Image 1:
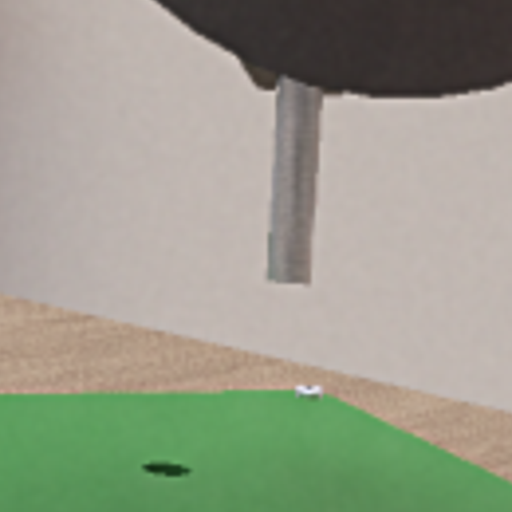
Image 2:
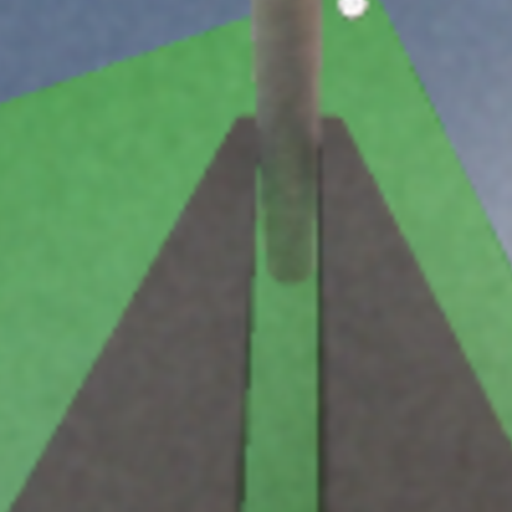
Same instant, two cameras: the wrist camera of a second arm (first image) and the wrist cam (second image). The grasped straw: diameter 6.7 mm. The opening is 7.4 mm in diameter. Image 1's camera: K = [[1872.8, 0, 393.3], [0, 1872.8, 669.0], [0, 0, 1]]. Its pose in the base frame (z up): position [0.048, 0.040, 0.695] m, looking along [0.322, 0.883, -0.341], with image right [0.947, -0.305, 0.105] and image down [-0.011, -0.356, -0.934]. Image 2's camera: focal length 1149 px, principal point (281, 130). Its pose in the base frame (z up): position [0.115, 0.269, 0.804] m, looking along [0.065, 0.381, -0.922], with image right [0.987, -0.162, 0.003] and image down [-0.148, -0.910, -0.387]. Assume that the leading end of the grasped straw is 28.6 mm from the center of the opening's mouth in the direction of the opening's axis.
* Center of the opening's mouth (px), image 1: (166, 469)
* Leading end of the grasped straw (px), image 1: (288, 282)
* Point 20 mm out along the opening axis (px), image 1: (175, 337)
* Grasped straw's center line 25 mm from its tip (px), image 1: (298, 108)
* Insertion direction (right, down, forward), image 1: [-0.11, 0.93, 0.34]
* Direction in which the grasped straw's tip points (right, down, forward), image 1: [-0.07, 0.97, 0.23]
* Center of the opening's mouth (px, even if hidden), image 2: (184, 340)
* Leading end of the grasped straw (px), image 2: (290, 262)
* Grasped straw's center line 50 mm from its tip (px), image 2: (287, 63)
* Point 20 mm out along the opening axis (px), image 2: (174, 309)
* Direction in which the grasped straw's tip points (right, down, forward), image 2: [0.01, 0.49, 0.87]
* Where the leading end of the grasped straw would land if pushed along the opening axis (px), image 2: (288, 312)
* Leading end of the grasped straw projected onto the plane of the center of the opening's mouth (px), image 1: (272, 469)
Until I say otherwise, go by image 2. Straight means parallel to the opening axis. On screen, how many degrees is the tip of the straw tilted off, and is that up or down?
7°, down
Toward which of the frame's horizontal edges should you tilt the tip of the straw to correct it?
Toward the top edge
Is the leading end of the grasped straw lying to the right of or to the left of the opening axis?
Right
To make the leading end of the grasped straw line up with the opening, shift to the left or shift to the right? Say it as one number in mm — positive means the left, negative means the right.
+16.4
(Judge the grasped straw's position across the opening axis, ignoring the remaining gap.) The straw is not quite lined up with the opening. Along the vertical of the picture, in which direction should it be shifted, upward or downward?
Downward
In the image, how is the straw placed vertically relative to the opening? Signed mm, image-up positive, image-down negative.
+4.5 mm
